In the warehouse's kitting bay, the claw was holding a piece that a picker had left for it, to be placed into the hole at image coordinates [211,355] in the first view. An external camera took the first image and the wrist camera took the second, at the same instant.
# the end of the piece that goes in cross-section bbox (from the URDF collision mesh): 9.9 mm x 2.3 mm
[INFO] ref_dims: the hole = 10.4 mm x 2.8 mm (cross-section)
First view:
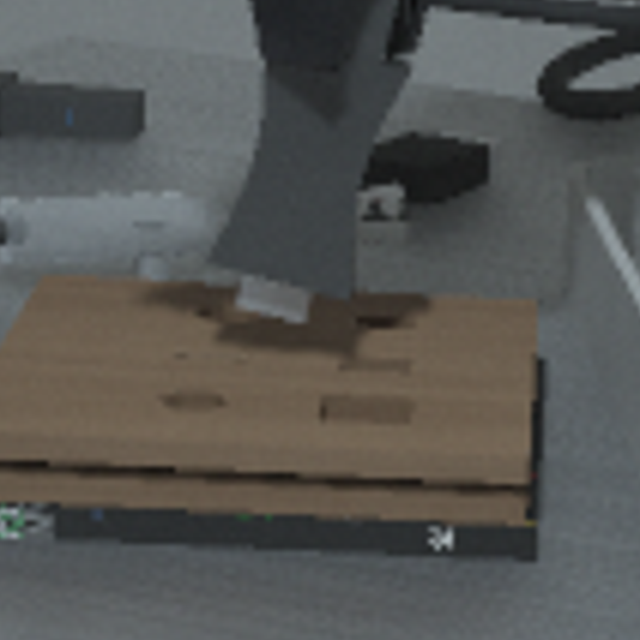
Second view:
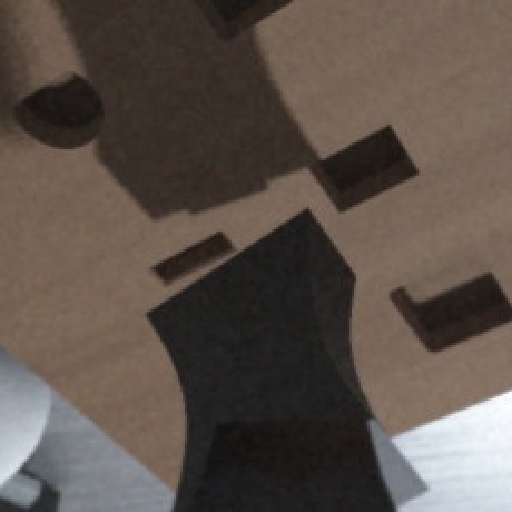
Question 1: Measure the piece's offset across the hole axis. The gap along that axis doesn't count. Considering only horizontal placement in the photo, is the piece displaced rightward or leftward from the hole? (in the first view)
It's displaced rightward.

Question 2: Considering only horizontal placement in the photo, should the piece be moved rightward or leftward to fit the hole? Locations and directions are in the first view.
It should be moved leftward.

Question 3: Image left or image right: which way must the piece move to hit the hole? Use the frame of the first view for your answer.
Image left

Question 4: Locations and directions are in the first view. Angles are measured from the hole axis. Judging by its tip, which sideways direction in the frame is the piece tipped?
Left

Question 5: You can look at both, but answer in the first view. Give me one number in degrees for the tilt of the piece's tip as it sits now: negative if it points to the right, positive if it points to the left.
+12°

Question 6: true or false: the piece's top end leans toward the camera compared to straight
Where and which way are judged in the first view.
false
